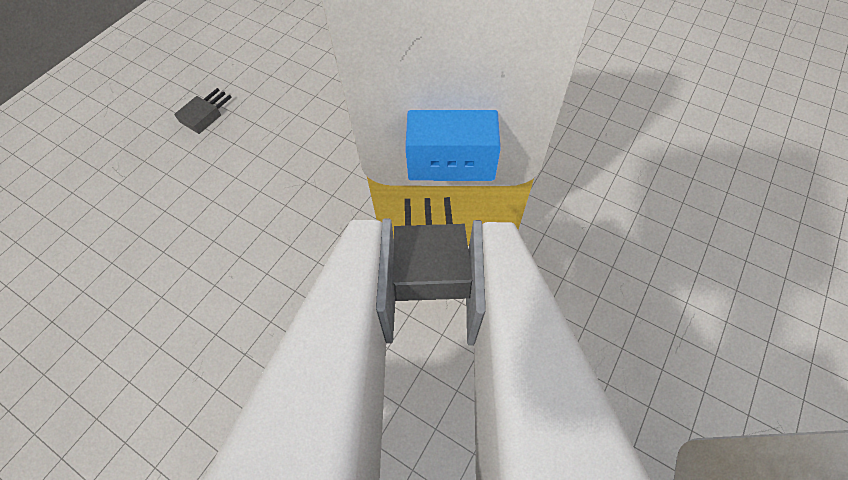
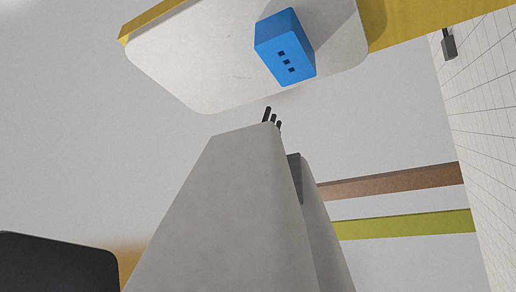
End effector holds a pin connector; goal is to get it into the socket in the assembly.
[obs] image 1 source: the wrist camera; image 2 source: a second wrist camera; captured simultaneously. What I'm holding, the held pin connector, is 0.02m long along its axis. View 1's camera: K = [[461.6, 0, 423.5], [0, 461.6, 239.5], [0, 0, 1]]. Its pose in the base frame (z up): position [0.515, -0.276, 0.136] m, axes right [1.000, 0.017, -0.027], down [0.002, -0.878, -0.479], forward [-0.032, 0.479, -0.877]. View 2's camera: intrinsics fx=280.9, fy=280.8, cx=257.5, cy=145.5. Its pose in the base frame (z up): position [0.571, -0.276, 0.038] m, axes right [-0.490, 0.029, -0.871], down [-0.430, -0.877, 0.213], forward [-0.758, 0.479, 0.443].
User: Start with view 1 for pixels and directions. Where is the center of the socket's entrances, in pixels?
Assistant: (452, 164)
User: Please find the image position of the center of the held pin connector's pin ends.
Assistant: (427, 200)
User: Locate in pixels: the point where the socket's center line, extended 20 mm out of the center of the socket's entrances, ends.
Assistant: (452, 251)
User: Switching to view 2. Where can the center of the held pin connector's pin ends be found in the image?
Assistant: (274, 114)
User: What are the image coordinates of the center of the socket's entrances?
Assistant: (286, 62)
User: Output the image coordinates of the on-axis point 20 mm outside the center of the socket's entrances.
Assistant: (288, 122)
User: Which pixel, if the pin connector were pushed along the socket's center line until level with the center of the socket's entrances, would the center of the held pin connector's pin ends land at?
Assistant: (274, 79)
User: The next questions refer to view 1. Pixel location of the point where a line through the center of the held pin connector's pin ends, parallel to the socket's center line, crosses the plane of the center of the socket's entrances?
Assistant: (428, 143)
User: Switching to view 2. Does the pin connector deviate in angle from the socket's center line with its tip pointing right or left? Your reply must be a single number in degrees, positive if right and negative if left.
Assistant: 15
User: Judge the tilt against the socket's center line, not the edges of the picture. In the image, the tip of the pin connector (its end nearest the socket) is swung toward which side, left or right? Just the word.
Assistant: right
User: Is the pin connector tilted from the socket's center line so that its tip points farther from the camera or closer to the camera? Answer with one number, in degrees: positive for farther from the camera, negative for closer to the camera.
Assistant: -3
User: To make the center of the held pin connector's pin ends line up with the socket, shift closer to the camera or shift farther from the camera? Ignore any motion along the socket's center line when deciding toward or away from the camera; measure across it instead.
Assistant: closer
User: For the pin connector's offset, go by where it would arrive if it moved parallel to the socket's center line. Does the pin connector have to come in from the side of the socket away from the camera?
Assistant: Yes
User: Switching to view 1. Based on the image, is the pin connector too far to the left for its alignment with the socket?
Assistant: Yes
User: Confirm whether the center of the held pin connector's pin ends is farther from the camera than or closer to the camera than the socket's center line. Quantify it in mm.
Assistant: closer, 6.3 mm
